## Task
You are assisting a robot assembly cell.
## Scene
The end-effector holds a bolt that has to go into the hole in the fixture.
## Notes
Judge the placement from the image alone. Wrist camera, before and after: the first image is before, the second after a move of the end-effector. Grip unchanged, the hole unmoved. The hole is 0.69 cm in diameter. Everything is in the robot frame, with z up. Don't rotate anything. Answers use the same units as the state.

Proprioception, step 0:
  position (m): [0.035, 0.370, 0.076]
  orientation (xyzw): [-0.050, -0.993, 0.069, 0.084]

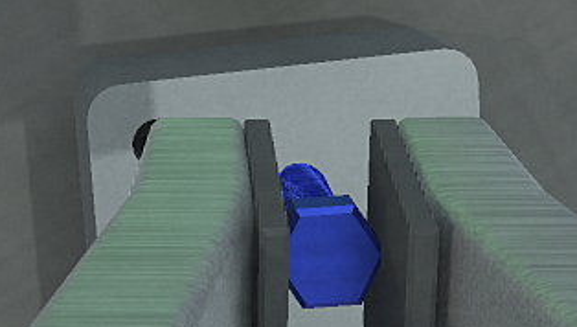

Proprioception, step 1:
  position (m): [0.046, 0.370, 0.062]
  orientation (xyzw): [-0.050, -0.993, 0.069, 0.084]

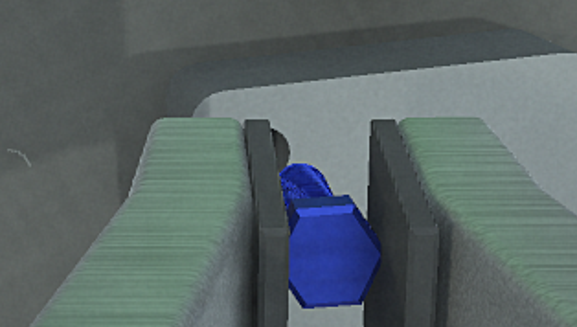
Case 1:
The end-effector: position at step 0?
[0.035, 0.370, 0.076]

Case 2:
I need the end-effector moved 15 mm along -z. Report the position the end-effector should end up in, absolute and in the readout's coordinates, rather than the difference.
[0.046, 0.370, 0.047]
